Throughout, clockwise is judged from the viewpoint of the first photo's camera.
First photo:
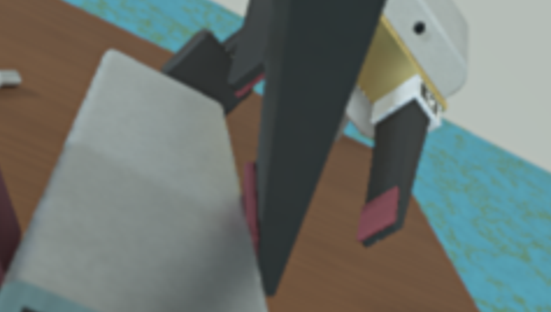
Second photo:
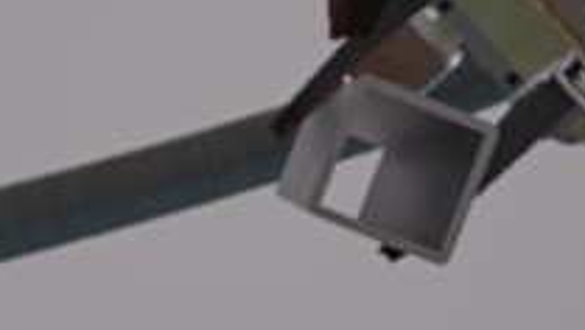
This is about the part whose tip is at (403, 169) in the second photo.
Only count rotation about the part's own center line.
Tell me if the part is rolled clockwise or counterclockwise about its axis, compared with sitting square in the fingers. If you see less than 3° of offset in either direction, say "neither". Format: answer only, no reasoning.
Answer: clockwise
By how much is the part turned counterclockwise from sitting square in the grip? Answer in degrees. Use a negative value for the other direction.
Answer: -27
